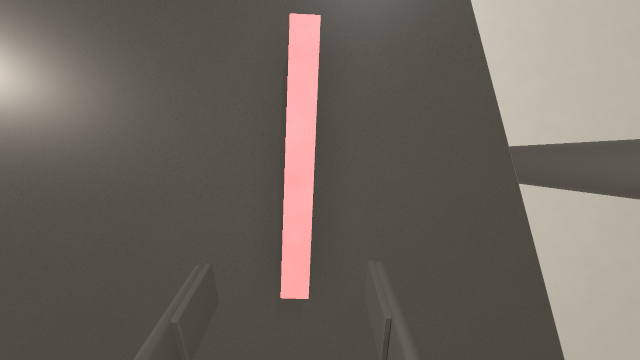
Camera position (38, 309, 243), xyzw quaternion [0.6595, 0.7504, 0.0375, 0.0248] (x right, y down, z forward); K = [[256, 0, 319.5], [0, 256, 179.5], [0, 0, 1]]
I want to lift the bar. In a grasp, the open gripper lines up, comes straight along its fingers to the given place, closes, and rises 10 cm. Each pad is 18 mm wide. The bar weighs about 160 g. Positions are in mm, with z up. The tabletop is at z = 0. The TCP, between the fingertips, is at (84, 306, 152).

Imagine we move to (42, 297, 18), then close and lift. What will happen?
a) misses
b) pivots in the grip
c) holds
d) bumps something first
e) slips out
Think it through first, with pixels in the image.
Open fingertips: (271, 160) and (334, 159)
Their height above the table: 18 mm
Way in: clear.
The fingers overlap it by 17 mm from their tips.
Width at the pads: 24 mm
Once gripped, the pads press on it head-on.
Weight: about 160 g
Center of mass: (300, 162)
The pads can hold that.
Answer: c
